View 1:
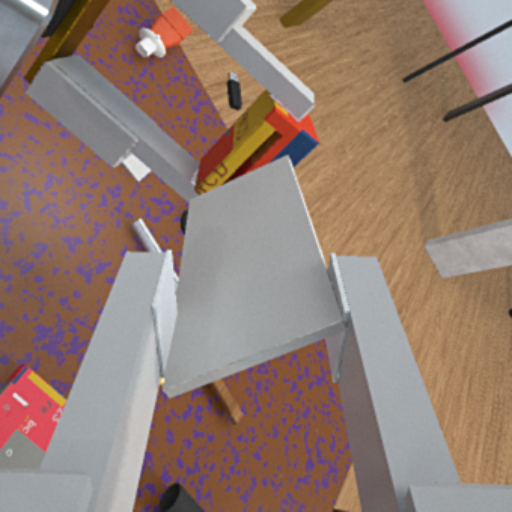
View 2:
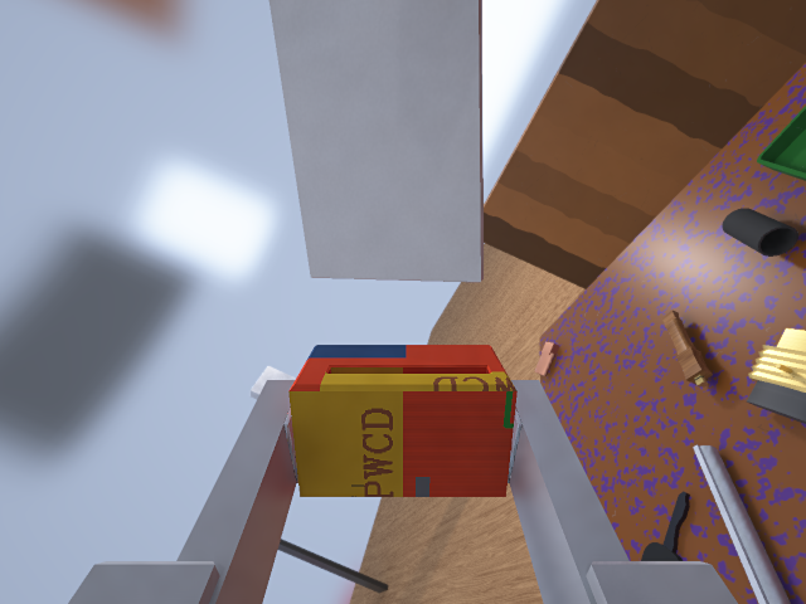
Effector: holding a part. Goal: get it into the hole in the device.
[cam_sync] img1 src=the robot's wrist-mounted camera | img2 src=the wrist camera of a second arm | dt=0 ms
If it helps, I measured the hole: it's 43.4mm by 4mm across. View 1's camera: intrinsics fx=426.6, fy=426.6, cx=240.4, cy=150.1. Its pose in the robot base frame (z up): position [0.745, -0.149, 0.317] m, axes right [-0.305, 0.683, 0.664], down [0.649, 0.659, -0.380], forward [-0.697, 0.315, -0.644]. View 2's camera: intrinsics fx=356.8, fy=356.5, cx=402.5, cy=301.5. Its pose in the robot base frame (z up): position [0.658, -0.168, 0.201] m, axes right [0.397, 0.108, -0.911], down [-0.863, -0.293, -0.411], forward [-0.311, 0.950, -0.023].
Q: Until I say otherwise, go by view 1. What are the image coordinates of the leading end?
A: (239, 180)
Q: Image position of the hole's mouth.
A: (245, 166)
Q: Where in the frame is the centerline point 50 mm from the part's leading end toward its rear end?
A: (245, 261)
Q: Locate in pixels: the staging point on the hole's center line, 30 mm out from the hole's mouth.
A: (245, 202)
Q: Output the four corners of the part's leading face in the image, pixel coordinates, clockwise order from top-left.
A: (190, 199), (287, 154), (290, 161), (193, 205)
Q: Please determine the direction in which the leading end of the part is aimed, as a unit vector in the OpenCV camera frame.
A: [-0.04, -0.40, 0.92]
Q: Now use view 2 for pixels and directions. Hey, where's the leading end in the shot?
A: (389, 278)
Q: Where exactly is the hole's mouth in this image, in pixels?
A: (408, 369)
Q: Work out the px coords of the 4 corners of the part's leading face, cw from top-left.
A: (310, 278), (318, 275), (483, 279), (480, 282)
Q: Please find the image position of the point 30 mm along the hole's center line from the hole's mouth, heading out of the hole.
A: (409, 260)
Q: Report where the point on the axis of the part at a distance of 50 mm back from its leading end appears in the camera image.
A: (368, 23)
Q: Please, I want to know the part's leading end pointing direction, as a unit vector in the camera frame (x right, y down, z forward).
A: [0.07, 0.95, 0.29]
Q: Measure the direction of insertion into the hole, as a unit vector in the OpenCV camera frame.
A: [0.00, 0.96, 0.29]
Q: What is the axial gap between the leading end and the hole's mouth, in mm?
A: 27.1 mm
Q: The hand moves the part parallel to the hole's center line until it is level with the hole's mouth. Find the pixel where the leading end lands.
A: (391, 382)
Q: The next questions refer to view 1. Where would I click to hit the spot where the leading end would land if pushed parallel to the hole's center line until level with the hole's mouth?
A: (240, 150)
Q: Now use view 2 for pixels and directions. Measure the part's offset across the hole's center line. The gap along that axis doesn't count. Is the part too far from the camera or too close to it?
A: Too close to the camera, by 7.1 mm.
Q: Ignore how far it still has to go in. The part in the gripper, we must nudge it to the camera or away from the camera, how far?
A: Away from the camera, 7.1 mm.
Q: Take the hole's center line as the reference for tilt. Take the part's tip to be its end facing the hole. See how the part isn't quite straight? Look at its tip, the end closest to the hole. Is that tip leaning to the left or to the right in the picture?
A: Right
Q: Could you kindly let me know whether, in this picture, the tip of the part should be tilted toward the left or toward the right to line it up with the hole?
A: The tip should be tilted toward the left.
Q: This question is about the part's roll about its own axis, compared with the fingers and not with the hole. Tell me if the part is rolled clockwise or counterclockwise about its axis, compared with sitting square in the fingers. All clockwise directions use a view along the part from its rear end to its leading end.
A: Counterclockwise
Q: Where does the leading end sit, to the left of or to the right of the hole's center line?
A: Left
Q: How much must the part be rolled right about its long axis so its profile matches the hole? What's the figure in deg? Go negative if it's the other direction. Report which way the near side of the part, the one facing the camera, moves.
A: 23
